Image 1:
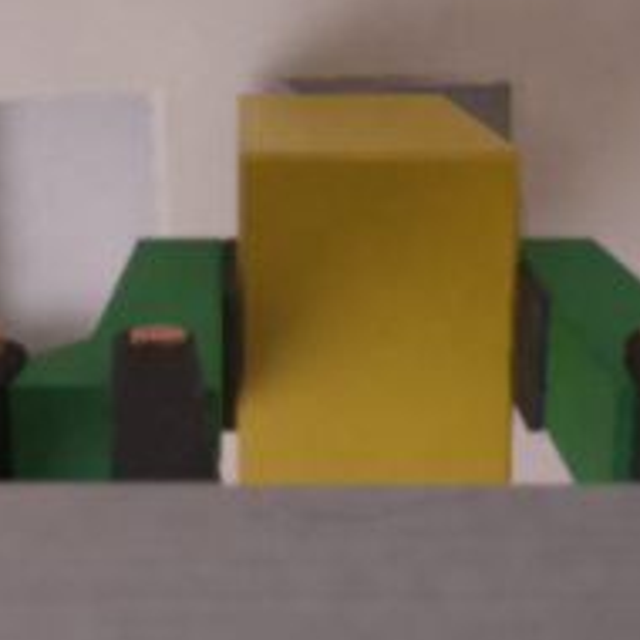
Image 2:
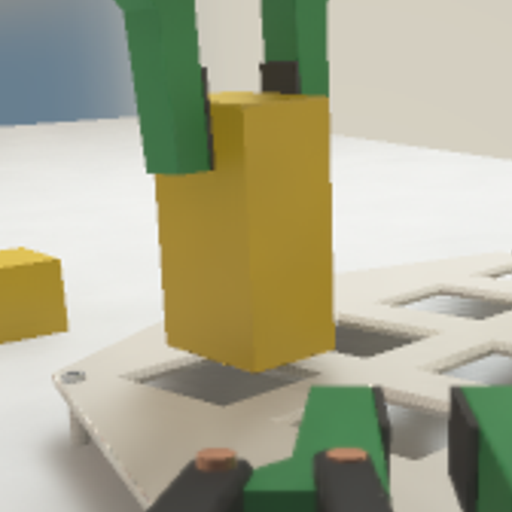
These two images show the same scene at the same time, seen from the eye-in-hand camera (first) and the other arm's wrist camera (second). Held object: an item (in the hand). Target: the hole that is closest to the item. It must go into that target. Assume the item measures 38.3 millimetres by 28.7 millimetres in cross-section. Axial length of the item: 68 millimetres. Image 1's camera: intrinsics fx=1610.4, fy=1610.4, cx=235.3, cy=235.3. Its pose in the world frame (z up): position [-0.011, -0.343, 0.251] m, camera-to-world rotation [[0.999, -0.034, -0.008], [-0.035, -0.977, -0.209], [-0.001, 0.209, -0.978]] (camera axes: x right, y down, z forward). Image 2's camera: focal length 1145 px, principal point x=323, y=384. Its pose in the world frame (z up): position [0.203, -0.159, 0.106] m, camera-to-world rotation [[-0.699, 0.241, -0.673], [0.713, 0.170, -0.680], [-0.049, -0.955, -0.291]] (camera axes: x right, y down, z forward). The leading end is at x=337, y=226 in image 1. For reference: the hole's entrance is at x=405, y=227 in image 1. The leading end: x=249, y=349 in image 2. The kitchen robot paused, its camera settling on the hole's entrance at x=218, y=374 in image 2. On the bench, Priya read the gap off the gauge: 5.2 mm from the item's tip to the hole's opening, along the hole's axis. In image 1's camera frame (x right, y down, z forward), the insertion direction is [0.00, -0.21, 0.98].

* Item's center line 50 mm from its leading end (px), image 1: x=363, y=300
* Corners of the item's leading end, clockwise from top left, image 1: x=242, y=98, x=434, y=98, x=428, y=350, x=242, y=350
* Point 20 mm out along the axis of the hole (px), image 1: x=421, y=257
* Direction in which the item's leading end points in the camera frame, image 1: [0.00, -0.17, 0.98]
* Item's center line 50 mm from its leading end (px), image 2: x=241, y=166
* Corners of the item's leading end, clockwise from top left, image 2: x=169, y=346, x=244, y=327, x=331, y=351, x=255, y=374
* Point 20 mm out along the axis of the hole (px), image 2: x=212, y=303
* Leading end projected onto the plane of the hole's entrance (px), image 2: x=250, y=366
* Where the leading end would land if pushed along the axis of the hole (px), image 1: x=334, y=219
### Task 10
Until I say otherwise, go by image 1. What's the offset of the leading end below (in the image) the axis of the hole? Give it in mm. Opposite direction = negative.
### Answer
-1.2
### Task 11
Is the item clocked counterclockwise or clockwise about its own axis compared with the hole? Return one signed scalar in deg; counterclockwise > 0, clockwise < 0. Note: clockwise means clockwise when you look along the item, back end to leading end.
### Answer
-2.0
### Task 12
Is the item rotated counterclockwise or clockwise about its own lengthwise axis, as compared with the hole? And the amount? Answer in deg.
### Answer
Clockwise, 2.0°
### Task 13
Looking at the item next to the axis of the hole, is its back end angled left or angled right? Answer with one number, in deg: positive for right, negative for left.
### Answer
0.0
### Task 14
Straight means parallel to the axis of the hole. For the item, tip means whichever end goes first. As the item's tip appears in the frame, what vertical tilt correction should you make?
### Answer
Tip tilted up
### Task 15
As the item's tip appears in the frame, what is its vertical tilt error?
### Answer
Tip tilted down
